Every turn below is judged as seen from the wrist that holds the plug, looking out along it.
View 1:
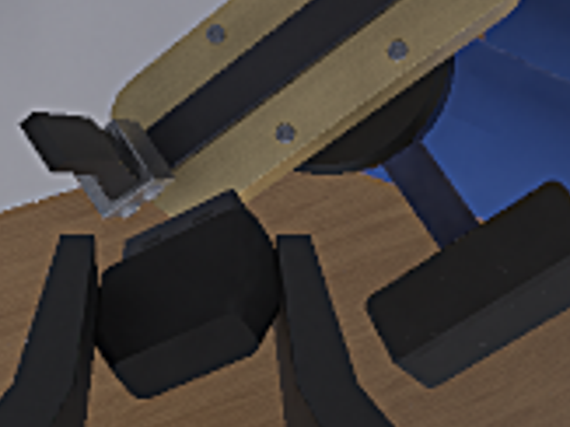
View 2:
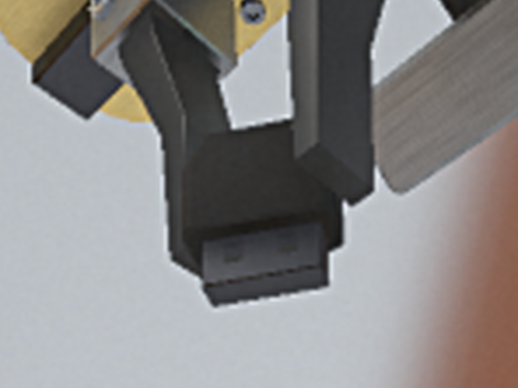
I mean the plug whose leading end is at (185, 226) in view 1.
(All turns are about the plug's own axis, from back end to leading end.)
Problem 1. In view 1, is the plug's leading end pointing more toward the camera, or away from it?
Away
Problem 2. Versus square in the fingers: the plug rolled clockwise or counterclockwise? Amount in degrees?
30° counterclockwise
